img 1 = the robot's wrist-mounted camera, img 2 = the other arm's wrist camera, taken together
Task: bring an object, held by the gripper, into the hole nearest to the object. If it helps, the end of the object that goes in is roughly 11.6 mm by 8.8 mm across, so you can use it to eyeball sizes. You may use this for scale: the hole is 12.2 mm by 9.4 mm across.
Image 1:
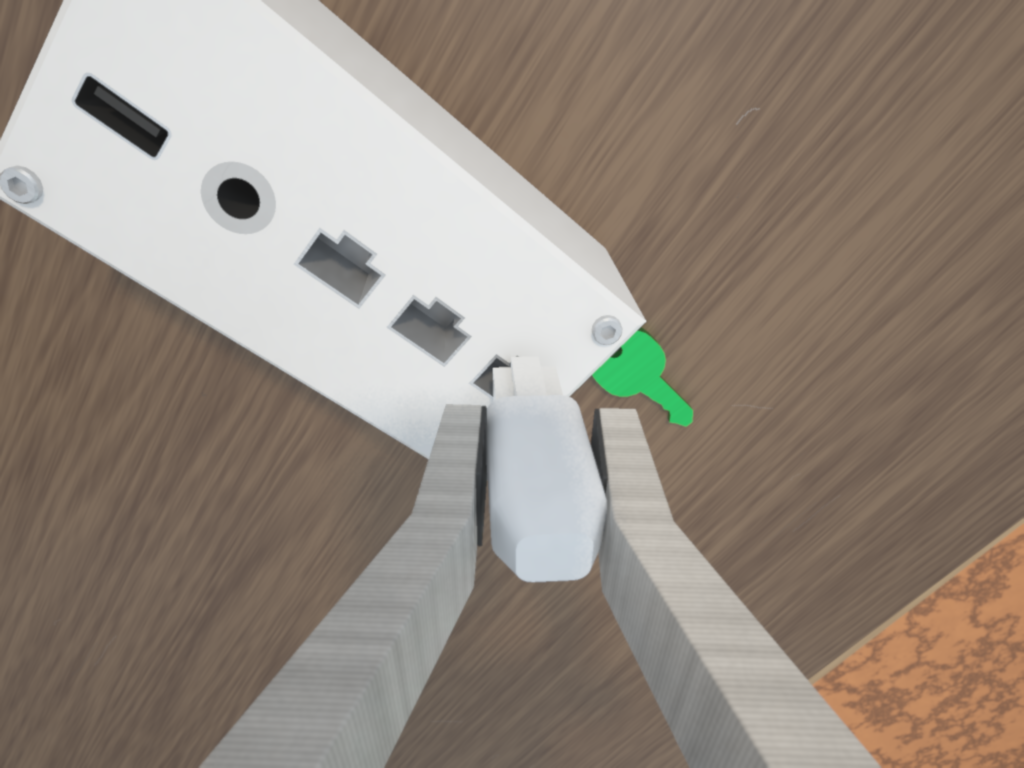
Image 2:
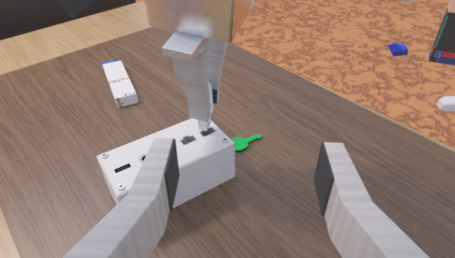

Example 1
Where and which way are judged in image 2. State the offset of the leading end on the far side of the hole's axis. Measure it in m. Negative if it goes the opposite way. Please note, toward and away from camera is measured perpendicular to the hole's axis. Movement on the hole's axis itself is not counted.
+0.004

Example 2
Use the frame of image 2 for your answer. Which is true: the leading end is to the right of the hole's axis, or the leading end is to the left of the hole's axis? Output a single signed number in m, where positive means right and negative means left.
-0.002

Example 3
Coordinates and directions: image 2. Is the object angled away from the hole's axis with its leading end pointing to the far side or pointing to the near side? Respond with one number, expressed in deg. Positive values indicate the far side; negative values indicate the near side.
0

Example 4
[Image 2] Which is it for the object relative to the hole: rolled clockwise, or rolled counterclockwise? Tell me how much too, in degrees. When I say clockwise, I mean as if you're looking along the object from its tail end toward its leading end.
Counterclockwise, 40°
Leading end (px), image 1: [524, 381]
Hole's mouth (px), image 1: [508, 387]
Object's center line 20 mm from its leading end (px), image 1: [534, 444]
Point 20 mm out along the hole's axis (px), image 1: [516, 448]
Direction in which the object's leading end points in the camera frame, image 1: [-0.06, -0.51, 0.86]
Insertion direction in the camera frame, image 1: [-0.06, -0.52, 0.86]
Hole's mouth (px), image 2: [207, 131]
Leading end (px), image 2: [205, 126]
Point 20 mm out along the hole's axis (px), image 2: [206, 113]
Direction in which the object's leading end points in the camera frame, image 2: [0.02, 0.78, 0.63]
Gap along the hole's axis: 0.003 m
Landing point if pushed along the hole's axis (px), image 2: [205, 129]
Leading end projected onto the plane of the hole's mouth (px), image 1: [522, 372]
